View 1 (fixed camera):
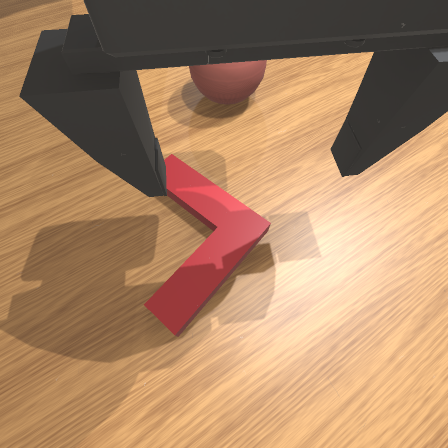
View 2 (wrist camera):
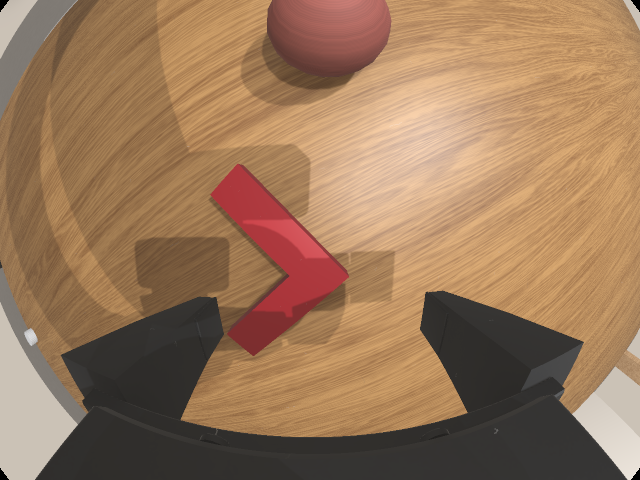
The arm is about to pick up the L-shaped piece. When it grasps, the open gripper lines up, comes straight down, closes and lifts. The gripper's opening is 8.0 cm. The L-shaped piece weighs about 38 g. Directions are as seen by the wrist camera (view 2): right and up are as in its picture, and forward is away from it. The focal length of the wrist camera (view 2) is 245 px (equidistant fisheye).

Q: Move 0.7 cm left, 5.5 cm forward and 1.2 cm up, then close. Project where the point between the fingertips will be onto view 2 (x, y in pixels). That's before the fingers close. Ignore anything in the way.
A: (309, 268)

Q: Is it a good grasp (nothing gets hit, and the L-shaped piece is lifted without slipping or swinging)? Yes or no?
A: Yes
